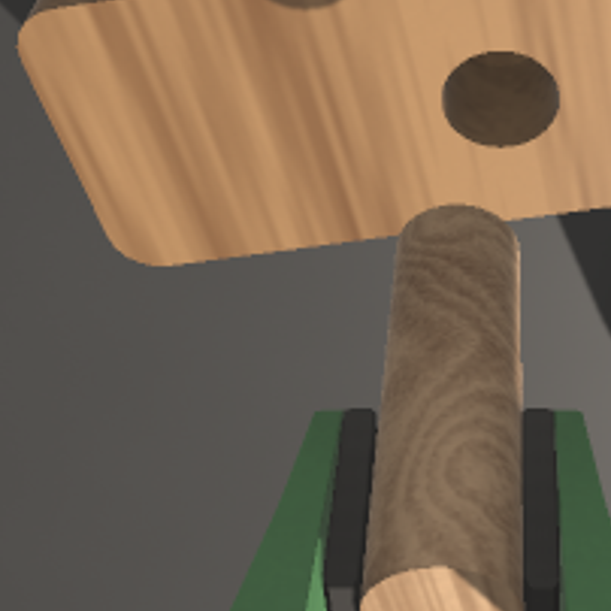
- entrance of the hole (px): (500, 100)
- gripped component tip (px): (457, 251)
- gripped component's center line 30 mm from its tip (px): (445, 534)
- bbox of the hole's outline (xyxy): [441, 50, 559, 147]
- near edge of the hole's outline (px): (501, 50)
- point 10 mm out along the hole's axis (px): (500, 166)
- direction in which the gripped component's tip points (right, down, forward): [0.00, -0.62, 0.79]
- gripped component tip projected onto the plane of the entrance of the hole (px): (461, 158)

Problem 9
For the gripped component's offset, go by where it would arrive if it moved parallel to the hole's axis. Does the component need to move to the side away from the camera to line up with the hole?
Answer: No

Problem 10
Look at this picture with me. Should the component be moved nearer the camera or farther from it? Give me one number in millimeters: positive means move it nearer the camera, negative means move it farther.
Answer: +7.1 mm
